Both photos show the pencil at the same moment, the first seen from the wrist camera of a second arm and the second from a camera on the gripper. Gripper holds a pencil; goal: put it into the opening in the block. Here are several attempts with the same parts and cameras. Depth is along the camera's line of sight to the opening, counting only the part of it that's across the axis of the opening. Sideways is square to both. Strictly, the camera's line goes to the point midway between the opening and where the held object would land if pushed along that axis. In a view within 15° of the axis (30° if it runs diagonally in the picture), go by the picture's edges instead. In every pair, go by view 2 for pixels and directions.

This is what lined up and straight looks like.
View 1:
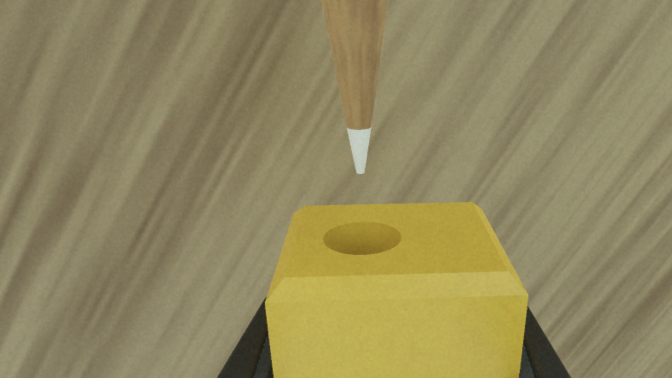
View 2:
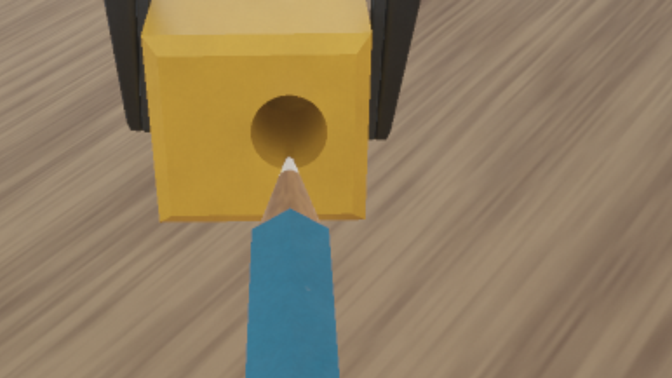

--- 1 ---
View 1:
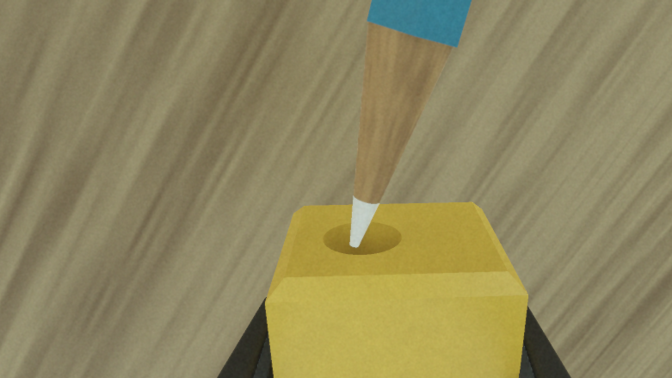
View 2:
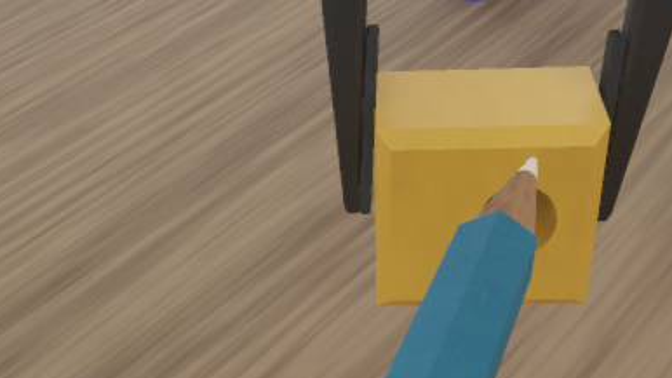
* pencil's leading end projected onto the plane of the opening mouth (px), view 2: [529, 148]
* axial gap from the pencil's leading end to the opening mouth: 4.2 mm

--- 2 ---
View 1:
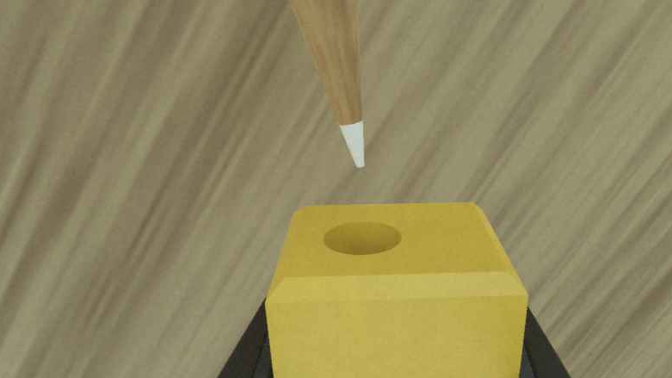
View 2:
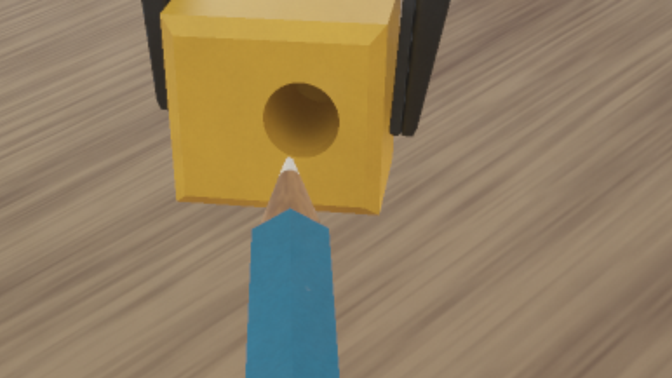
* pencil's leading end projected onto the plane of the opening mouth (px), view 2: [301, 132]
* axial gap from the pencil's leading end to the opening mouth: 10.1 mm
